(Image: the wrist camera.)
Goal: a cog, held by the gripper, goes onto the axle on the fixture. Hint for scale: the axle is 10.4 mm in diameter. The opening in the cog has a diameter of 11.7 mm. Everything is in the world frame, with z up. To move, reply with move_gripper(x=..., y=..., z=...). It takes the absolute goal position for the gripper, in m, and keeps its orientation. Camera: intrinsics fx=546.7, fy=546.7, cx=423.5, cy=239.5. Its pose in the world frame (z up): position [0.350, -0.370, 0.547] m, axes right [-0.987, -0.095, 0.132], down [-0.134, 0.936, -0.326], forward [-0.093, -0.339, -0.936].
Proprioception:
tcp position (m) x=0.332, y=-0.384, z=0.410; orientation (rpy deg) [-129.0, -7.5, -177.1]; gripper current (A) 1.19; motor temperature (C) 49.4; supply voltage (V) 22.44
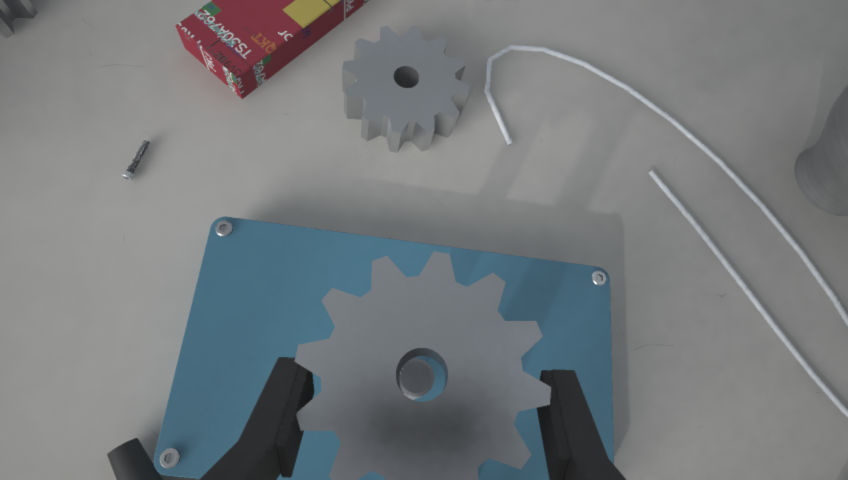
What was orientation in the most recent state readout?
[-129.0, -7.5, -177.1]

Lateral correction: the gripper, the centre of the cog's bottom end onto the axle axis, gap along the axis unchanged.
move_gripper(x=0.333, y=-0.385, z=0.410)

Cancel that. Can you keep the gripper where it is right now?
move_gripper(x=0.332, y=-0.384, z=0.410)
